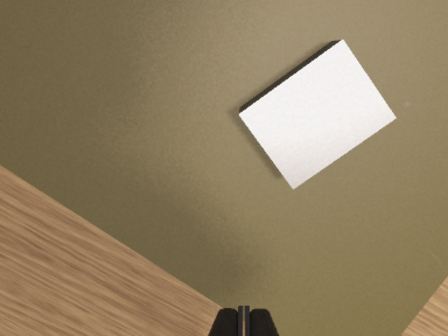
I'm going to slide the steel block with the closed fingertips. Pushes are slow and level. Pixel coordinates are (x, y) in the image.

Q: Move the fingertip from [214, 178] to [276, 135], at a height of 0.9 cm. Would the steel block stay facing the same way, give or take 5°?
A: Yes
